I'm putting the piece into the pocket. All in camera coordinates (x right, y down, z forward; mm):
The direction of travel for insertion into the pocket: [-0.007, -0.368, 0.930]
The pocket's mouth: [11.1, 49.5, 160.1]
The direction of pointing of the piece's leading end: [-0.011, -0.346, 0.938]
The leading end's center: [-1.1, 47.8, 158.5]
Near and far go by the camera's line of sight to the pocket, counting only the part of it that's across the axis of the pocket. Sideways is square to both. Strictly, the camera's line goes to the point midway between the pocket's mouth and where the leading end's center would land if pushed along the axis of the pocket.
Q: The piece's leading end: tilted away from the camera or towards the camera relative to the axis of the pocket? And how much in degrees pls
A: 1° away
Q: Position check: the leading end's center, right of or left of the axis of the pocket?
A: Left
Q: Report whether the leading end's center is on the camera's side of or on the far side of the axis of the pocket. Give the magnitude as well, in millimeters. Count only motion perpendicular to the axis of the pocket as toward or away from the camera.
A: 2.9 mm to the camera's side
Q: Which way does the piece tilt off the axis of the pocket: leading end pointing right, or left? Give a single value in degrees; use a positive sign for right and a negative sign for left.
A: 0
